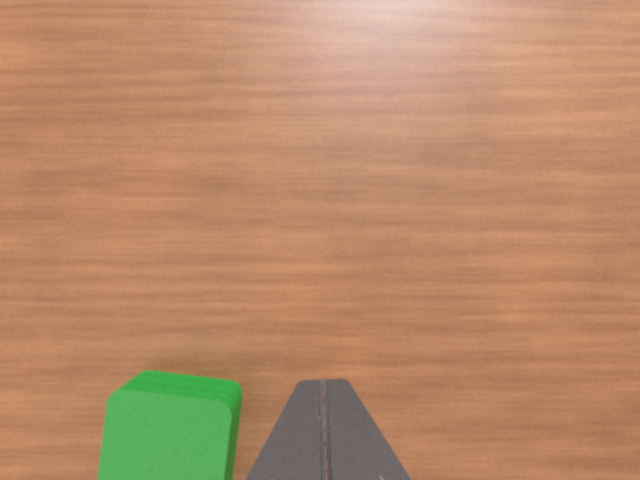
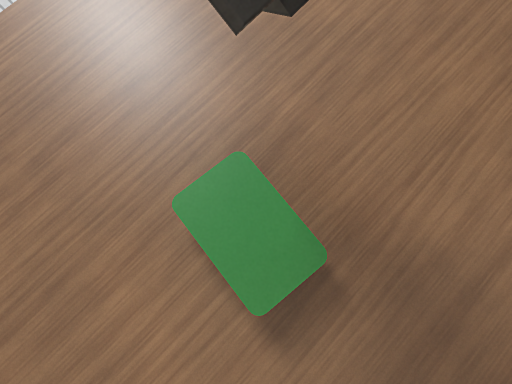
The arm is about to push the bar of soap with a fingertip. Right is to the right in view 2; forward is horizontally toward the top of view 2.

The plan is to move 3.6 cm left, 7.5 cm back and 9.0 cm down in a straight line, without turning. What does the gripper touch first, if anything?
The bar of soap
